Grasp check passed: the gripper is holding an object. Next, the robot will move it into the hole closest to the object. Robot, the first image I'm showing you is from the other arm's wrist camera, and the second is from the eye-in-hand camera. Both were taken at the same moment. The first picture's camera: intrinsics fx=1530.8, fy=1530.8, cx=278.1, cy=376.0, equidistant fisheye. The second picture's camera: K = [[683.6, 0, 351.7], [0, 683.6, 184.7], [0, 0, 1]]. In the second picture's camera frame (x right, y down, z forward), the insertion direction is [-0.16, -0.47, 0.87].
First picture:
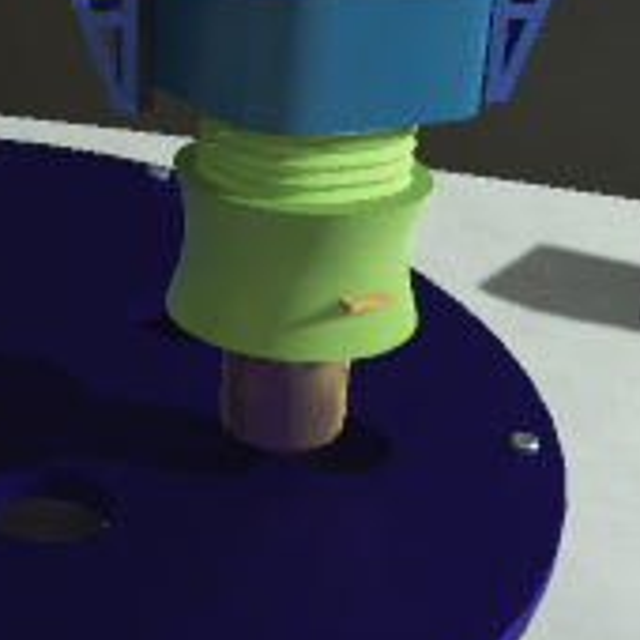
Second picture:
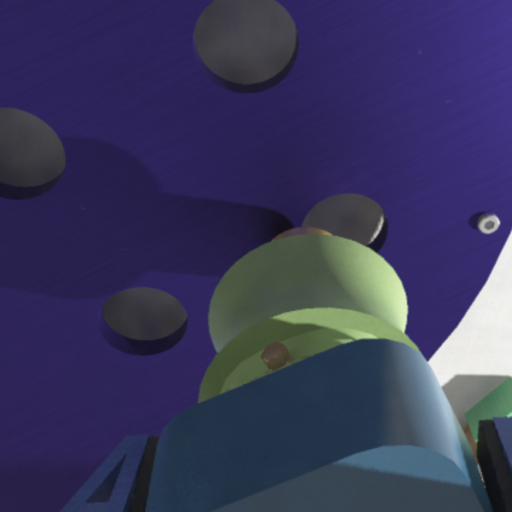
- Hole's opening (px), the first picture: (330, 440)
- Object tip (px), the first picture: (280, 421)
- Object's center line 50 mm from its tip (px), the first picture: (306, 139)
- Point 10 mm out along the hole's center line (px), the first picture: (339, 391)
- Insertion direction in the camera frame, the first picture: [-0.13, 0.88, 0.46]
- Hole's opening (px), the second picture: (344, 232)
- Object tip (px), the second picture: (304, 263)
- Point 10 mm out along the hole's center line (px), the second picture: (351, 255)
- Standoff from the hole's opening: 6.0 mm
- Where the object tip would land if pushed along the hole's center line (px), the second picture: (301, 249)
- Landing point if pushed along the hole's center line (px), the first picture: (276, 451)
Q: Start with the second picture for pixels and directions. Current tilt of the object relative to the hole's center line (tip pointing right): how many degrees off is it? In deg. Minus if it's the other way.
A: 2
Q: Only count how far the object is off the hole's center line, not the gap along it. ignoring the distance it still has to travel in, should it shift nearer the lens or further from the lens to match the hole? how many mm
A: nearer the lens, 2.2 mm
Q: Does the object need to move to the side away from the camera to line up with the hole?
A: No
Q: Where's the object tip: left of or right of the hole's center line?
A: Left
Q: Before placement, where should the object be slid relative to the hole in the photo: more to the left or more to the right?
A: It should be slid more to the right.
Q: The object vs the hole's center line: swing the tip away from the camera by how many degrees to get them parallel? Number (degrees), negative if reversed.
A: -3
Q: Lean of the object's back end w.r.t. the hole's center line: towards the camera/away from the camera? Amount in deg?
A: Towards, 3°
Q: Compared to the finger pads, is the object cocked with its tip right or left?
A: Left
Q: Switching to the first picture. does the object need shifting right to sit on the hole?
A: yes
